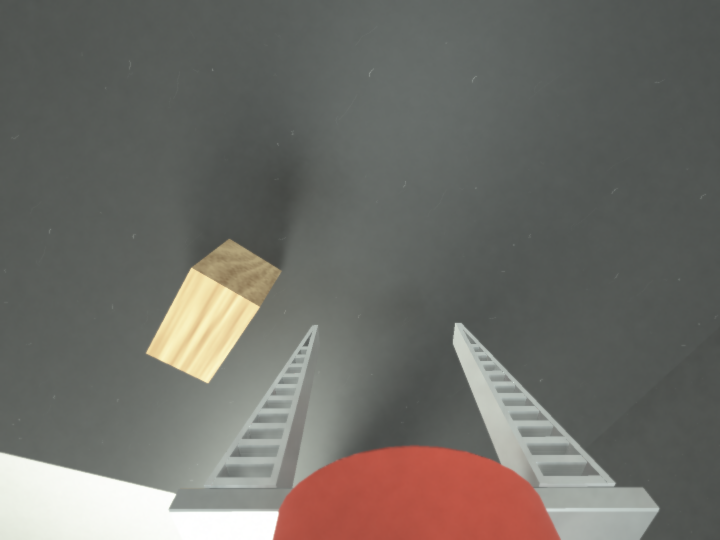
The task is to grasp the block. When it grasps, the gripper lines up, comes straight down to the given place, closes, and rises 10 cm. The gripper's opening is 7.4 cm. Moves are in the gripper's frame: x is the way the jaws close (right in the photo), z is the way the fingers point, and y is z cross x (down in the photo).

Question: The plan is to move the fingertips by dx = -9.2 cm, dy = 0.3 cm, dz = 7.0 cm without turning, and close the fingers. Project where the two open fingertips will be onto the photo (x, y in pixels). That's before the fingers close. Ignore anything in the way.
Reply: (213, 285) and (307, 284)

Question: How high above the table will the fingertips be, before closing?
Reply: 1.2 cm

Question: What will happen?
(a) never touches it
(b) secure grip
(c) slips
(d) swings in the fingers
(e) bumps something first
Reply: e

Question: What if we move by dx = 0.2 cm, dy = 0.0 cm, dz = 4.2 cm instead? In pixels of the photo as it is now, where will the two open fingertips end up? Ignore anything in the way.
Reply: (329, 297) and (439, 295)

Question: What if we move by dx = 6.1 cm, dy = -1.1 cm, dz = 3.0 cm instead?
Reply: (421, 290) and (540, 287)

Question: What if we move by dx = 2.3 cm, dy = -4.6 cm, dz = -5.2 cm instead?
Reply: (354, 314) and (584, 310)

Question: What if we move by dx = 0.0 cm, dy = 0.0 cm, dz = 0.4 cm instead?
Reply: (319, 331) and (452, 329)
